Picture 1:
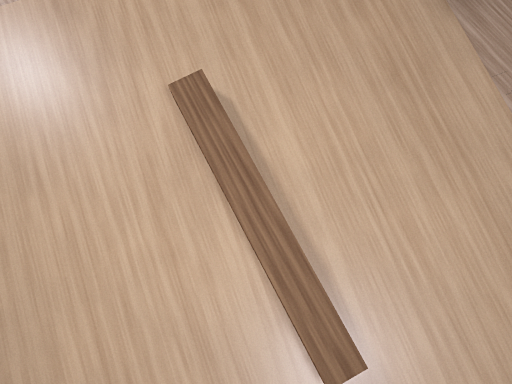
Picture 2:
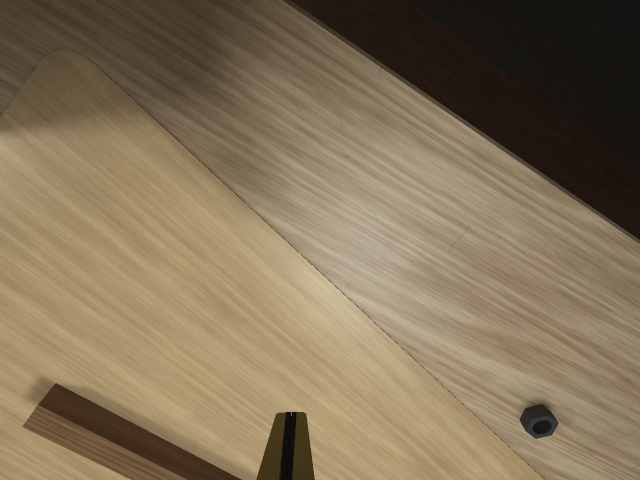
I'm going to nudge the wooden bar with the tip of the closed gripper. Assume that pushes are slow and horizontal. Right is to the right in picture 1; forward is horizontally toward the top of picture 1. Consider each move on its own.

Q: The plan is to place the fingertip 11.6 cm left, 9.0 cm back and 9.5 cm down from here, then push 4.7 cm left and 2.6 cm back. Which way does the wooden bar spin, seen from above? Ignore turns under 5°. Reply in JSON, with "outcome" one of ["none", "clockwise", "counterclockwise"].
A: {"outcome": "clockwise"}

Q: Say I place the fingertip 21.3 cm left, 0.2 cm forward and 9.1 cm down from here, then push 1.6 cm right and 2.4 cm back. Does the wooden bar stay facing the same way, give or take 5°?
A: Yes.

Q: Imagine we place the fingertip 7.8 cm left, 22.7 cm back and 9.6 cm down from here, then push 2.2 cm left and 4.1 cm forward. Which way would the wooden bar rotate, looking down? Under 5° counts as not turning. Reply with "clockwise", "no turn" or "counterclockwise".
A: no turn

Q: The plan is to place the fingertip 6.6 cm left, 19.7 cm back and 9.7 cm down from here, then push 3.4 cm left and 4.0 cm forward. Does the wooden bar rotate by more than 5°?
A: No

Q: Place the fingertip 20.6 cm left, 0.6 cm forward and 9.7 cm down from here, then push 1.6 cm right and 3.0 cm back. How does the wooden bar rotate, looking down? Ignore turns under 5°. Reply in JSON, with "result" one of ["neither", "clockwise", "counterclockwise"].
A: {"result": "neither"}

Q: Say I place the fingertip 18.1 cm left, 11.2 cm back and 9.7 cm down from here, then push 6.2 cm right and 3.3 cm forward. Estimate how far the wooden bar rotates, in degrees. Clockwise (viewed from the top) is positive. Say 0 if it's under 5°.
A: 27
